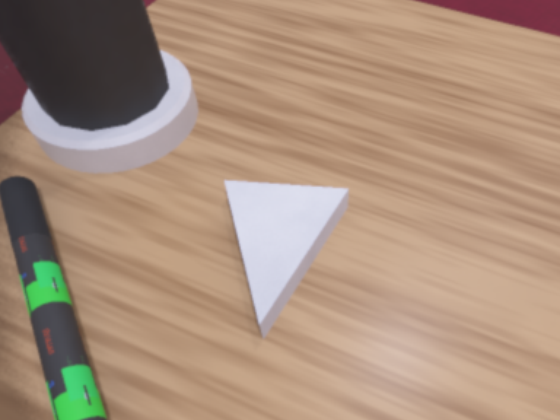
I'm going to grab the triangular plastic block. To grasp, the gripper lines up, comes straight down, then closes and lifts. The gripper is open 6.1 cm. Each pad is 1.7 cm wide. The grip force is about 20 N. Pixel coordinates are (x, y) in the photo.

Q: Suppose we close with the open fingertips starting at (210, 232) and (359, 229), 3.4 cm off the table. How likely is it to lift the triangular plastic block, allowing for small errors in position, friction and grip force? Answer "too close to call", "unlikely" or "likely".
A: unlikely
